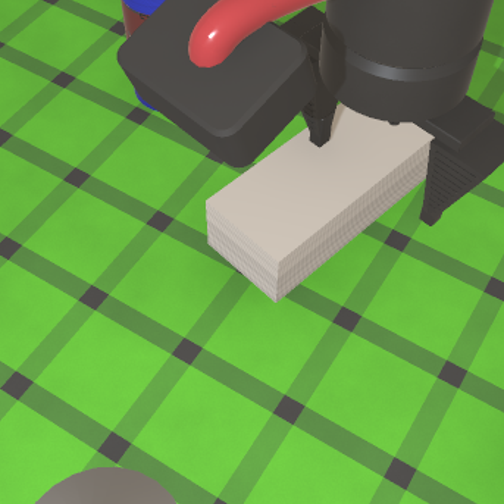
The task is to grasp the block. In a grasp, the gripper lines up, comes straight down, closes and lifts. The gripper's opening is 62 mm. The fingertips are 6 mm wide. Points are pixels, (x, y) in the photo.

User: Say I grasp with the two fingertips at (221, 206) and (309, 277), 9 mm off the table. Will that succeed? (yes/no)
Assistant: yes
